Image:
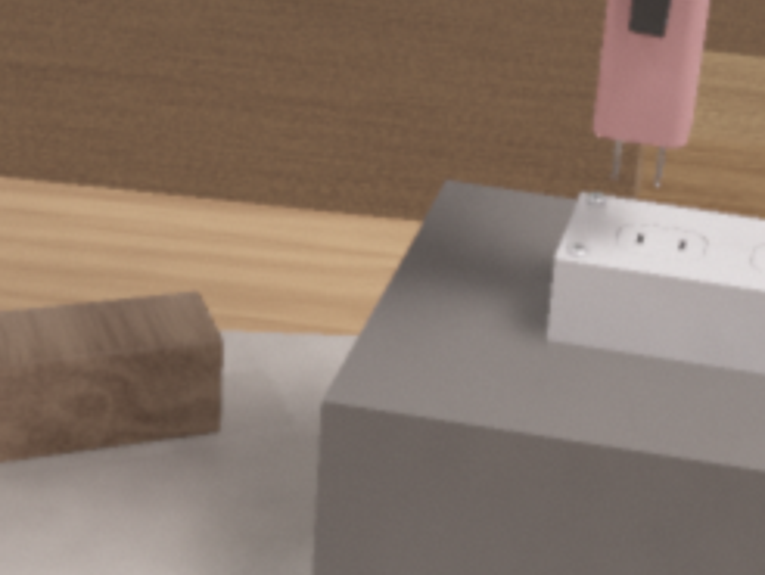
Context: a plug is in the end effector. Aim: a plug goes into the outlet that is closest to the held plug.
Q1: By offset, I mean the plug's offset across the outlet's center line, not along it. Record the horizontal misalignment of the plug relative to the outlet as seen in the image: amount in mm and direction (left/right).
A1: 9.6 mm left
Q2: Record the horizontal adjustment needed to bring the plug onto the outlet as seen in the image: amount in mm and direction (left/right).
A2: 9.6 mm right
